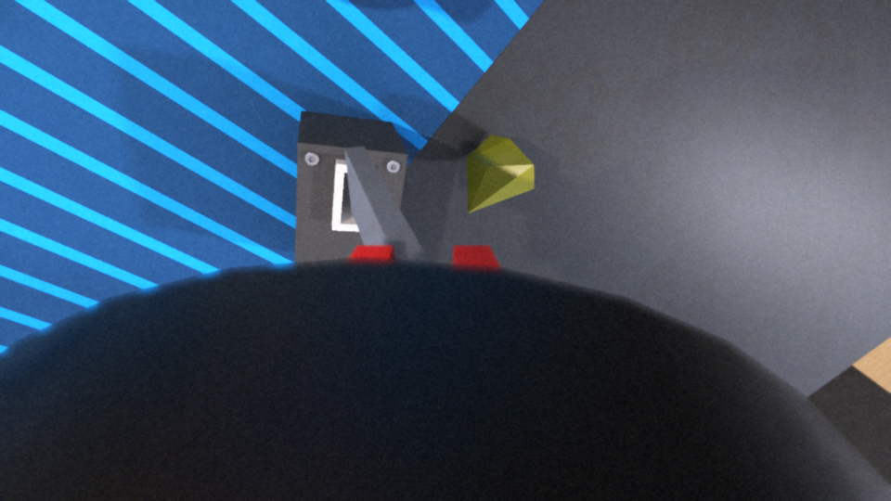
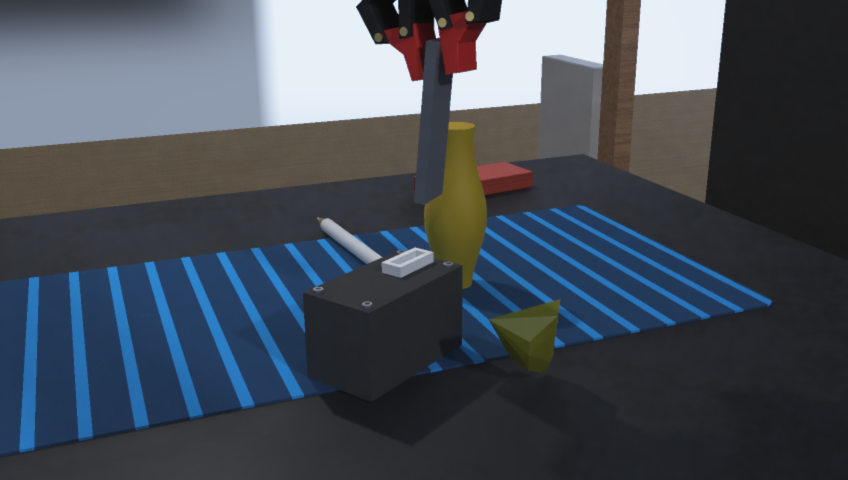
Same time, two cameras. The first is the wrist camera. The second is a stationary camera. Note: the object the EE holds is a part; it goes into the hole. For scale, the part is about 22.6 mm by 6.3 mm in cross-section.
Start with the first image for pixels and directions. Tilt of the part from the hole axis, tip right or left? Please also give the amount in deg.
Left, 6°

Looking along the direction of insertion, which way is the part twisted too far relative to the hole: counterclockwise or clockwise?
counterclockwise

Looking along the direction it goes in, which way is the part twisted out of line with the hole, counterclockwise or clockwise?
It's twisted 10° counterclockwise out of line.

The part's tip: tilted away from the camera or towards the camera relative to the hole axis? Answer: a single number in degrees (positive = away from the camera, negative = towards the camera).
-1

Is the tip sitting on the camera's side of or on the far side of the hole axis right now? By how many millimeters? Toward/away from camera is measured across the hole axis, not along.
Camera's side, 19.8 mm

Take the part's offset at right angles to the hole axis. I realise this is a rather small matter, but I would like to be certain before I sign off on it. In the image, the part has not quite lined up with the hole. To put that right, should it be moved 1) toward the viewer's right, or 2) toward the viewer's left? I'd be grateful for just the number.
2

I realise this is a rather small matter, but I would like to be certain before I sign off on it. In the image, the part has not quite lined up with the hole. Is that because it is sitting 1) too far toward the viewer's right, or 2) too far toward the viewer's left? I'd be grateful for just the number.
1
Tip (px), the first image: (357, 179)
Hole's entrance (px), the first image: (350, 199)
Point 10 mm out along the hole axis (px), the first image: (352, 210)
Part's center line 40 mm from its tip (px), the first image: (384, 238)
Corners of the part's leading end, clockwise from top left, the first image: (344, 147), (363, 145), (369, 208), (351, 211)
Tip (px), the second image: (428, 198)
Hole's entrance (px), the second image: (407, 257)
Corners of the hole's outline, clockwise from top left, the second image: (389, 262), (415, 250), (425, 252), (399, 264)
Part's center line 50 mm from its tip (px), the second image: (435, 108)
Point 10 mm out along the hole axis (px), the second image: (407, 239)
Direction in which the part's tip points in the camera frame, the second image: [-0.08, 0.92, 0.38]
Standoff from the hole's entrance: 28.0 mm
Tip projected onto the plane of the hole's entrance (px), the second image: (428, 246)
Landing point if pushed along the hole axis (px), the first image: (351, 151)

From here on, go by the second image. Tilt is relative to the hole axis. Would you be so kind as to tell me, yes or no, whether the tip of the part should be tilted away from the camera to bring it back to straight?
No

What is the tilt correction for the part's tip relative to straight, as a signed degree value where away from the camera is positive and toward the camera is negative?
-3°
